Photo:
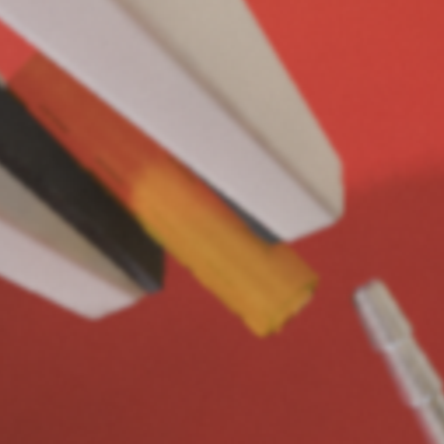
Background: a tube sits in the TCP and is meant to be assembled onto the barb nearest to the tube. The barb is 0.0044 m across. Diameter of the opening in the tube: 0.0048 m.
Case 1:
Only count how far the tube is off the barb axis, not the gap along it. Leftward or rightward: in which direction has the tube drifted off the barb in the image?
Leftward

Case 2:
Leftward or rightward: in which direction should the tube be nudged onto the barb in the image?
Rightward

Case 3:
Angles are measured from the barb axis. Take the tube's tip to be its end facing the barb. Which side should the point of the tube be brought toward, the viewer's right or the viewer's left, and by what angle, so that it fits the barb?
The viewer's left, 16°

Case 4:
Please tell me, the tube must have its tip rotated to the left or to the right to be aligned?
To the left.

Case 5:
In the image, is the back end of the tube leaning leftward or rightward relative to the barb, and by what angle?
Leftward, 16°
